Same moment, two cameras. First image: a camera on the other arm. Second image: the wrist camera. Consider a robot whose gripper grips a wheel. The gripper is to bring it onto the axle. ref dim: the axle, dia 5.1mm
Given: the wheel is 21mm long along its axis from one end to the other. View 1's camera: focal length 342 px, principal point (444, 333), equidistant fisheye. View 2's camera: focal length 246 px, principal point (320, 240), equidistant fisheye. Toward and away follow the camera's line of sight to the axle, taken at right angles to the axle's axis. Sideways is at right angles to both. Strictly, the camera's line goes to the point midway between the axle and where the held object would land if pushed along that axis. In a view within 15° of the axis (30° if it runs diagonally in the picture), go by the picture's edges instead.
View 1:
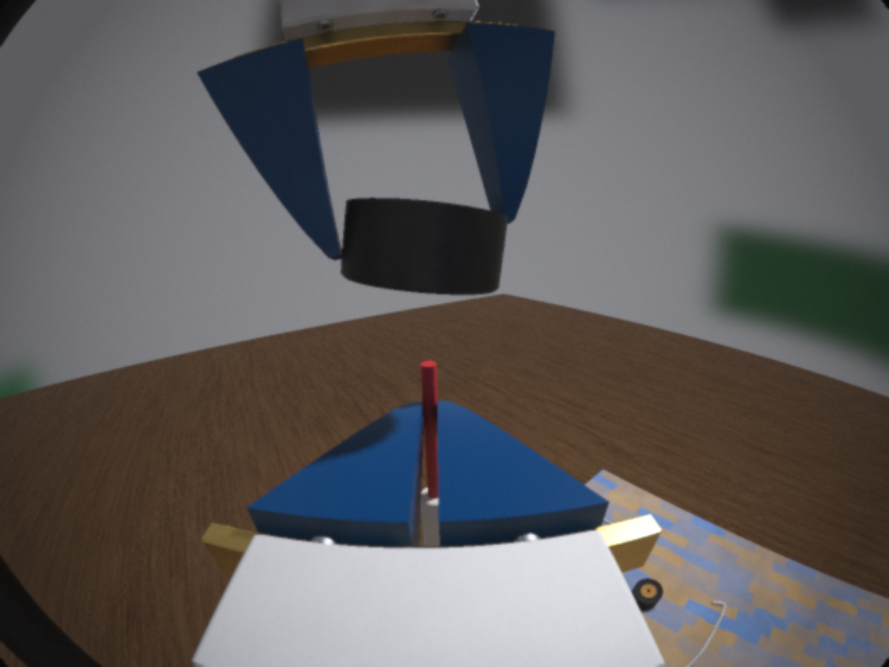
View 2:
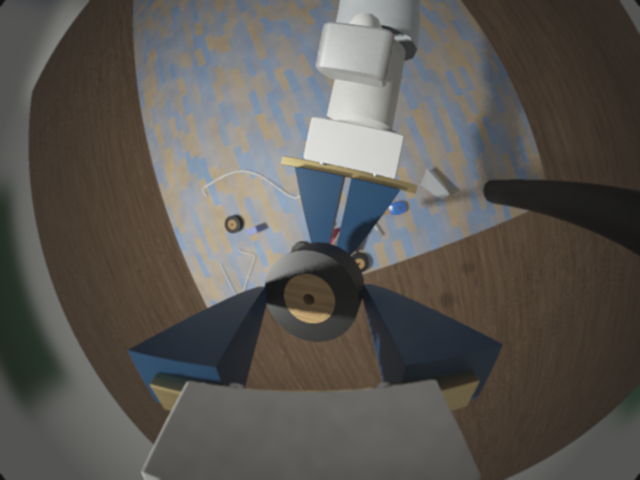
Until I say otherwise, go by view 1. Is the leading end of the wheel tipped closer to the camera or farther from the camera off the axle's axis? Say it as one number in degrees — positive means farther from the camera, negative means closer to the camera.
-1.6
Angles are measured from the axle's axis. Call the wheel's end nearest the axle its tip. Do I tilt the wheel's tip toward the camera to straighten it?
No.
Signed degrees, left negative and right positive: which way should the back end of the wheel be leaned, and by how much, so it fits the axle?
-7.3°
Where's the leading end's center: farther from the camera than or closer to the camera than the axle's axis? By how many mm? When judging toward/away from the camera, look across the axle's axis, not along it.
Closer, 3.5 mm
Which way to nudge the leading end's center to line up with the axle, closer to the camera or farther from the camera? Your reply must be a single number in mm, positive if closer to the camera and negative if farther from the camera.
-3.5
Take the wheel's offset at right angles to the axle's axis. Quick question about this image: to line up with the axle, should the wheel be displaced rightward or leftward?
It should be displaced rightward.
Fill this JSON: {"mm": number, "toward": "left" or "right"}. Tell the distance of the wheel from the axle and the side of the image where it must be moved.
{"mm": 1.8, "toward": "right"}
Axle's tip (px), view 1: (428, 363)
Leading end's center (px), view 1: (419, 279)
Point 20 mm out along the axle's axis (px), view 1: (426, 304)
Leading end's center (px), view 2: (321, 284)
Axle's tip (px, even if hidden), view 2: (324, 273)
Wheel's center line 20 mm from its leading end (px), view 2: (309, 298)
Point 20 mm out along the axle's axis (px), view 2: (319, 284)
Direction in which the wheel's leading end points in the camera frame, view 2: [0.29, -0.17, 0.94]
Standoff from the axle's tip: 28.3 mm
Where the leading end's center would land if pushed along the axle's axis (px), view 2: (328, 269)
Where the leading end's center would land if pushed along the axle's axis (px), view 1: (423, 368)
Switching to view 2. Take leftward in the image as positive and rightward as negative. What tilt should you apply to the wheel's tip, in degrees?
6.8°
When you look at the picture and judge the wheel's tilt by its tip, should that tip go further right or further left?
The tip should go further left.
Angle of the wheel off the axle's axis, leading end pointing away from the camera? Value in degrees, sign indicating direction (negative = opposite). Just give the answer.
-3.2
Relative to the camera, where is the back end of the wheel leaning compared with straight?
Away from the camera
